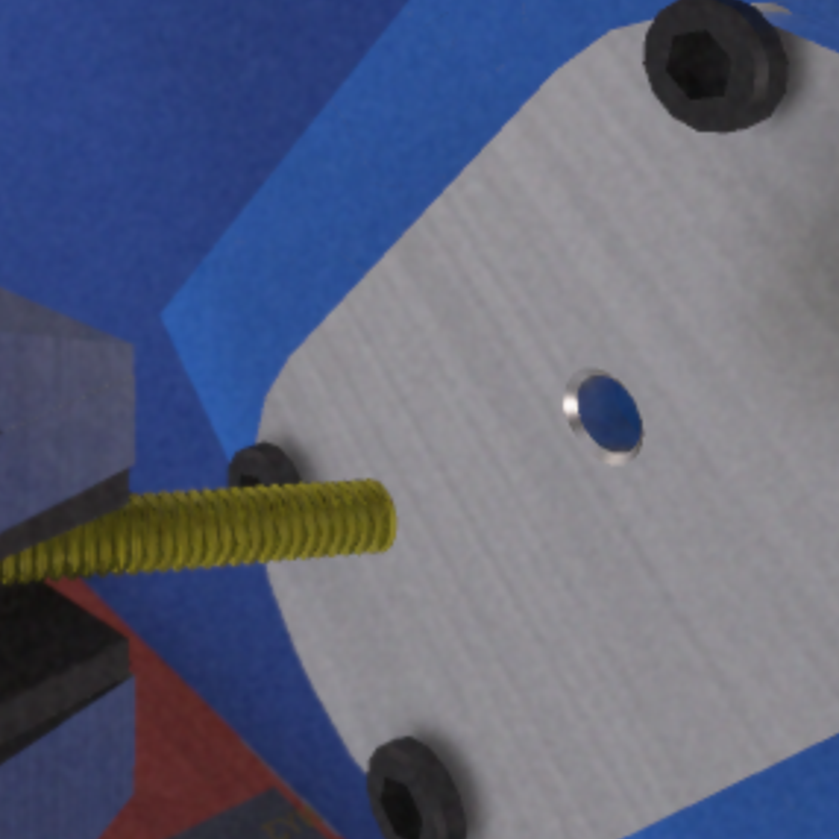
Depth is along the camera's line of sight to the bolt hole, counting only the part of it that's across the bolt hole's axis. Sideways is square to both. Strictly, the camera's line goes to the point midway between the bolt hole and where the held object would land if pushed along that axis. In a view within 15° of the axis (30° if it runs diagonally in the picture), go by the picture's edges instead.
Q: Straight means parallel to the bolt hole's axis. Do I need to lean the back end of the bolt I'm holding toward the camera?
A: Yes.

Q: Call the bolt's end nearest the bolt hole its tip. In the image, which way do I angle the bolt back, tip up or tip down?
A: Tip up

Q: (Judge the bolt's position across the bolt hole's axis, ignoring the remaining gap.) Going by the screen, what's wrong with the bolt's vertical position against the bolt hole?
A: It's low

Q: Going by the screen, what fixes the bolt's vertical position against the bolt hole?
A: Bring it higher

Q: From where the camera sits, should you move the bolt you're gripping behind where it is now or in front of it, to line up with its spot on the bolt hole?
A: Behind
